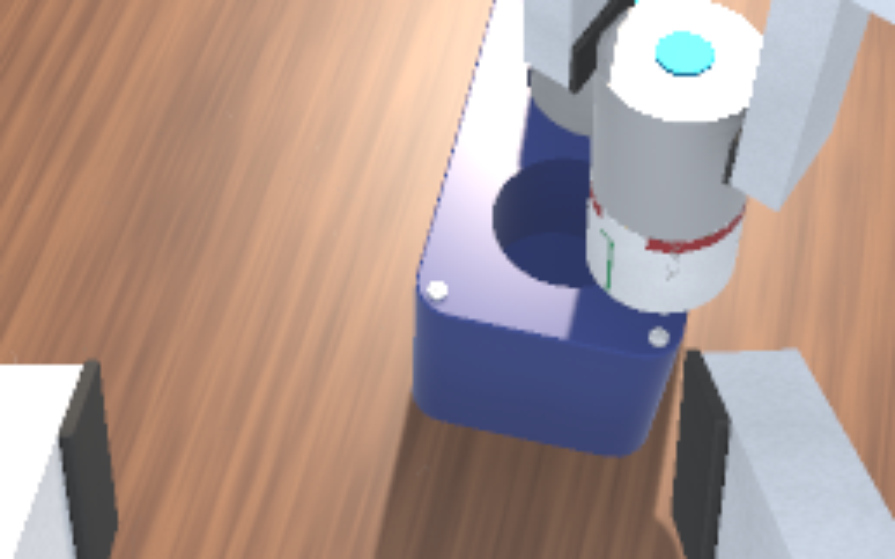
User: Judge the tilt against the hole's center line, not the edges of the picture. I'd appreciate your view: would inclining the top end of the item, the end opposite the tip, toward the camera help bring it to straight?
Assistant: Yes
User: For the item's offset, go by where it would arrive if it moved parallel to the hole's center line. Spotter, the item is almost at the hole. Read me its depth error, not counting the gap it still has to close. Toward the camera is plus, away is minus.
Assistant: +6 mm
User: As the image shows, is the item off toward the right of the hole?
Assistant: Yes
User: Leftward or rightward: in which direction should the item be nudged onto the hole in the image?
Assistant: Leftward
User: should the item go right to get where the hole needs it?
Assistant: no
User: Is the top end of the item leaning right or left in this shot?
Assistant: Left.
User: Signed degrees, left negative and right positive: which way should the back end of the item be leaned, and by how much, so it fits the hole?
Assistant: +5°
